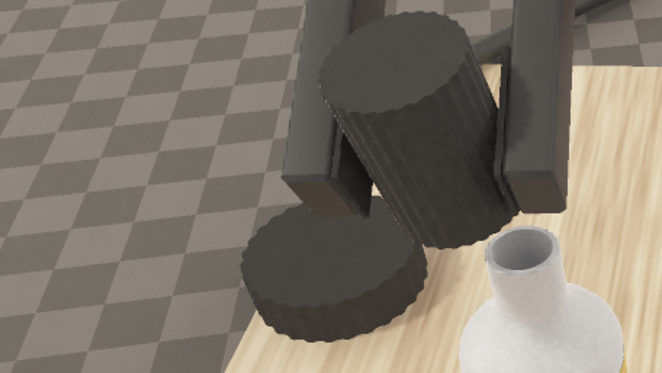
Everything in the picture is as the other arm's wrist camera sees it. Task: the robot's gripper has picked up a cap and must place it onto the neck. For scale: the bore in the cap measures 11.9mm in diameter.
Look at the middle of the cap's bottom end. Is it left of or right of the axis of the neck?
left

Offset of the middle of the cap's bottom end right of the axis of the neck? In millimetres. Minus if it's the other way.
-6.1

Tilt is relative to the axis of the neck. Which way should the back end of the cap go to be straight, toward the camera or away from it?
Away from the camera, by 6°.

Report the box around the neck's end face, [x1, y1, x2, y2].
[484, 224, 559, 274]

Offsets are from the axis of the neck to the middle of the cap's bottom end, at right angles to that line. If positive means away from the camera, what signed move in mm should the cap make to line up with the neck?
+5.1 mm

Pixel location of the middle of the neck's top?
(522, 249)

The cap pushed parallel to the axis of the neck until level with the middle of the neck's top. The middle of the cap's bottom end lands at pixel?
(483, 281)

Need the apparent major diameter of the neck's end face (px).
77

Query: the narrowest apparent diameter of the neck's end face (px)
49

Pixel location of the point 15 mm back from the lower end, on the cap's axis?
(418, 110)

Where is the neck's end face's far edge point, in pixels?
(516, 225)

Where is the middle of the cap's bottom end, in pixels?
(462, 197)
